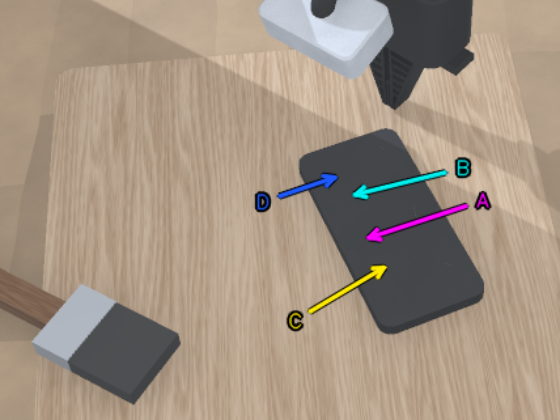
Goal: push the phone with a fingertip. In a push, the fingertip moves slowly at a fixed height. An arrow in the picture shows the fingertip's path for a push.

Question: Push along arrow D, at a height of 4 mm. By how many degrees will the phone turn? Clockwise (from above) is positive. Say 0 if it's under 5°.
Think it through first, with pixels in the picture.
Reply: The push goes from (279, 196) to (334, 177).
In the picture, it goes mostly right.
The center of mass is at (388, 225).
The push's line passes above the center of mass.
Pushing right, above the center of mass, turns it clockwise.
Answer: 16
